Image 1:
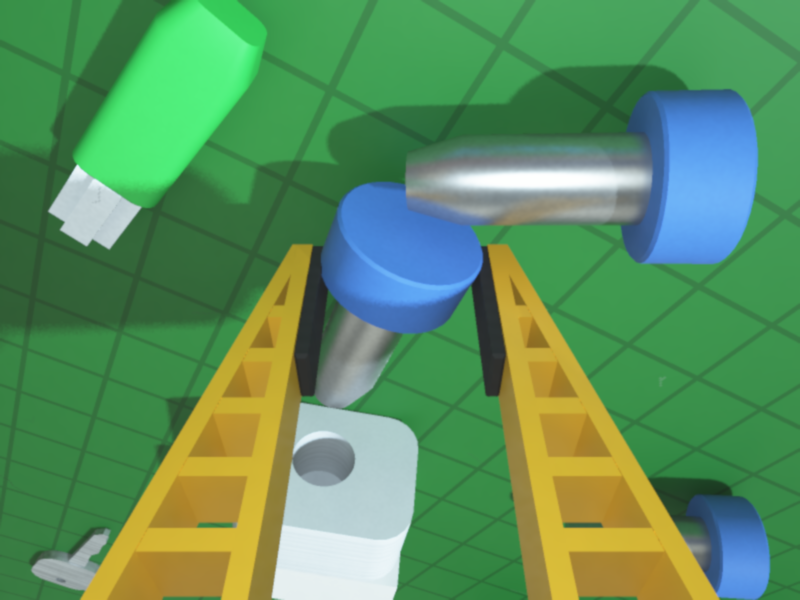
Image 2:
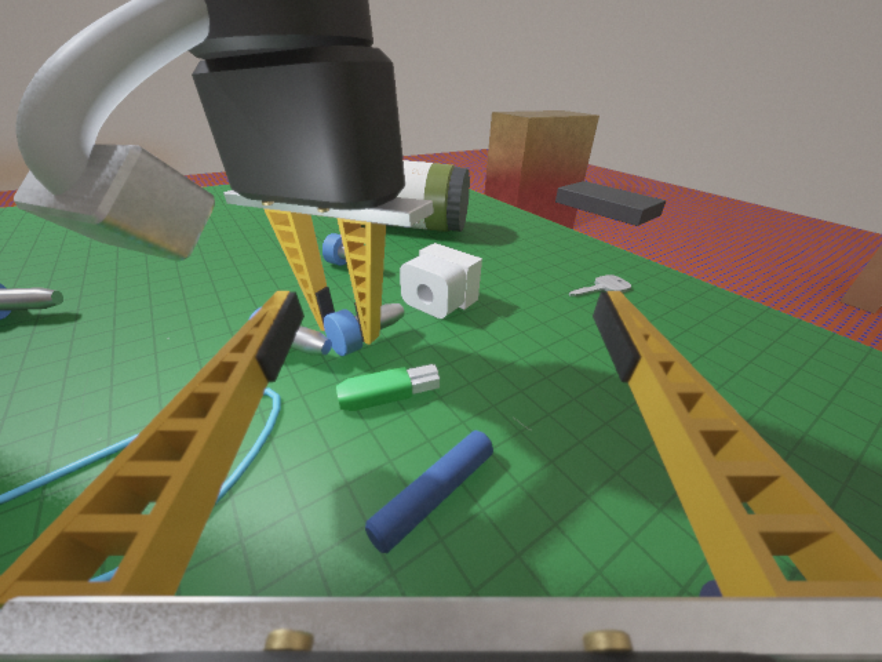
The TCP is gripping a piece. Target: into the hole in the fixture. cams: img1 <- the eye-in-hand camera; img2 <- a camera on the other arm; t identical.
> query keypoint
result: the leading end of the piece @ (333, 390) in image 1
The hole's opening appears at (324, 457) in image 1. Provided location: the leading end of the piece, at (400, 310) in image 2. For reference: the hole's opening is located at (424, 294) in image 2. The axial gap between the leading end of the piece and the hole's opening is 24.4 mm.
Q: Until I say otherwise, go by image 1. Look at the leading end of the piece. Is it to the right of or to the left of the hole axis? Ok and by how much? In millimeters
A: 0.1 mm right
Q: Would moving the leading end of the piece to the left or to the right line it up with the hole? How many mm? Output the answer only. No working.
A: 0.1 mm left
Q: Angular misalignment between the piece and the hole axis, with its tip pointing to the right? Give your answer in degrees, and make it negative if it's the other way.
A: -11
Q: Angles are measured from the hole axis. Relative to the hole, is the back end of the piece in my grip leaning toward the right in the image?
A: Yes
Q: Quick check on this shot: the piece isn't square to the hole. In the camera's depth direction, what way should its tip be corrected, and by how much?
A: Toward the camera, 2°
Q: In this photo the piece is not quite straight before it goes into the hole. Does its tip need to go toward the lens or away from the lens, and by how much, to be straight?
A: Toward the lens, 2°
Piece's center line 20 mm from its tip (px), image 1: (363, 330)
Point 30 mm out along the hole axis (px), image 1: (335, 376)
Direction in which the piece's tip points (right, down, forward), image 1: [-0.35, 0.66, 0.67]
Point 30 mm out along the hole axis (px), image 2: (394, 312)
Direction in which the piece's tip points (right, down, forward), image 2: [0.74, -0.35, 0.58]
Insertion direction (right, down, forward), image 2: [0.59, -0.44, 0.68]
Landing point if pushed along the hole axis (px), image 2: (424, 295)
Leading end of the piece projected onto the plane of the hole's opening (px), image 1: (324, 454)
